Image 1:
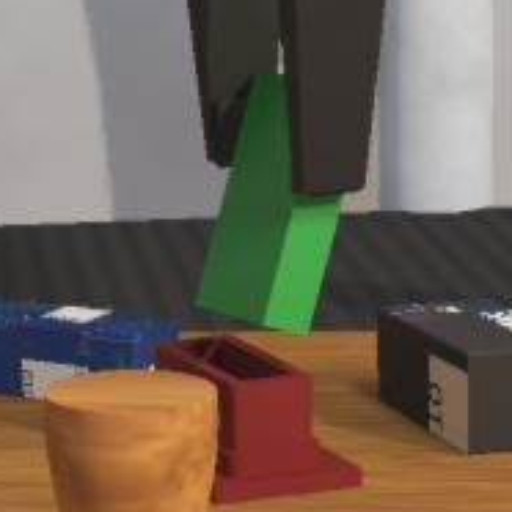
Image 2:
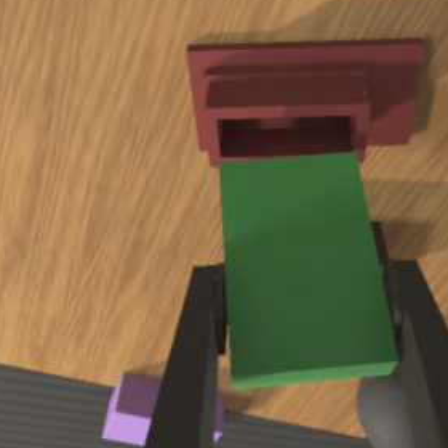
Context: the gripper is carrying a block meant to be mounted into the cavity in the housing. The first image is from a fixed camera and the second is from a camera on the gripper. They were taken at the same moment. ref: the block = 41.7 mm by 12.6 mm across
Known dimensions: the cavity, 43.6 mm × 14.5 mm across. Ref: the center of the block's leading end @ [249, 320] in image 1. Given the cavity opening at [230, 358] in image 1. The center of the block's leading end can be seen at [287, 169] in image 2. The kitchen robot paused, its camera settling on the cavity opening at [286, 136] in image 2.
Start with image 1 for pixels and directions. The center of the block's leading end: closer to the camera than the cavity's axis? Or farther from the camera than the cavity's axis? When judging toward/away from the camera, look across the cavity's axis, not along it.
farther

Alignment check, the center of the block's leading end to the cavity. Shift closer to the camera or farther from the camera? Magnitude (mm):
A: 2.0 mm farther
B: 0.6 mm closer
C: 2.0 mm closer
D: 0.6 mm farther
C

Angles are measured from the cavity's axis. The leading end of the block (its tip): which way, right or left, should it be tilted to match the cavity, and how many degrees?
Right, 15°

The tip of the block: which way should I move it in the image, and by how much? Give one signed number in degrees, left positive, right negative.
-15°

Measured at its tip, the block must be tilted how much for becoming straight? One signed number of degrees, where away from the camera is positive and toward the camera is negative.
+12°

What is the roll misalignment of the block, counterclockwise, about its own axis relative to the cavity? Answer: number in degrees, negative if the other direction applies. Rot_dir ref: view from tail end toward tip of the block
0
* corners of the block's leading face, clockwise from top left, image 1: [194, 304], [236, 315], [307, 336], [262, 325]
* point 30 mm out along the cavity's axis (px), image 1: [229, 245]
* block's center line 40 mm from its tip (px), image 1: [288, 170]
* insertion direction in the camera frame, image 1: [0.04, 0.98, 0.19]
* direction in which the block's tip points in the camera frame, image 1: [-0.25, 0.97, 0.04]
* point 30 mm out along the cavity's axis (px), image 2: [290, 197]
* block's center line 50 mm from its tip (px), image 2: [307, 323]
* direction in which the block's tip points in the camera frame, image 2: [-0.09, -0.87, 0.49]
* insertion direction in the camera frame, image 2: [-0.02, -0.67, 0.74]
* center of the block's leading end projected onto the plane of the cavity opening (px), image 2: [286, 150]
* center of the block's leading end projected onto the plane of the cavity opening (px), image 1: [249, 356]

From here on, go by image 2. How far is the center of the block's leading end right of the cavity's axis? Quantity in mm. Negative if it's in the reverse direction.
-0.4

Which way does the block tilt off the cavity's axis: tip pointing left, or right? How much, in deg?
left, 3°
